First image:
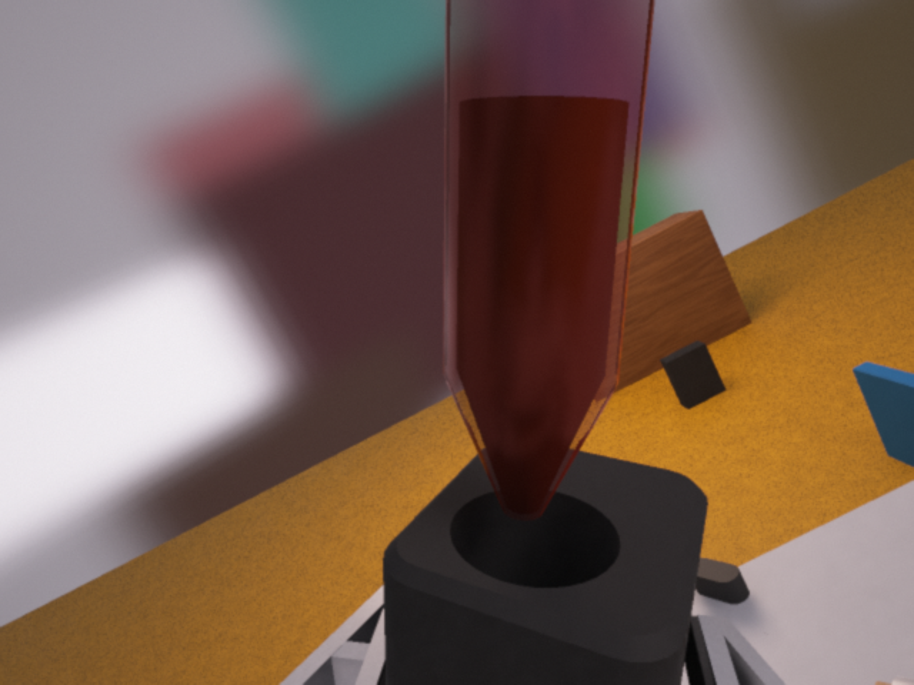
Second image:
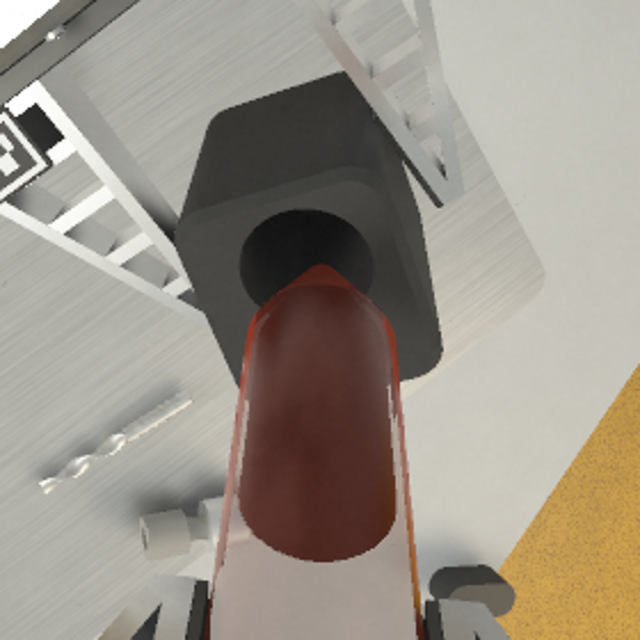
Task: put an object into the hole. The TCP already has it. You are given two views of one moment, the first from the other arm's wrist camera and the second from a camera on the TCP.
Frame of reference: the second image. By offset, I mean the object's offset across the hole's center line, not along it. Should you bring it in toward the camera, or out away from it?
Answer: In toward the camera

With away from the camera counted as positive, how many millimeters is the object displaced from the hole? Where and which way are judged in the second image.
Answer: 1 mm

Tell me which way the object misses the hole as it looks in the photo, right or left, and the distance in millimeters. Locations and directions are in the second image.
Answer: Right, 3 millimeters

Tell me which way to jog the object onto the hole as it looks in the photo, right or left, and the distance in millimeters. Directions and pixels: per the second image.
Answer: Left, 3 millimeters
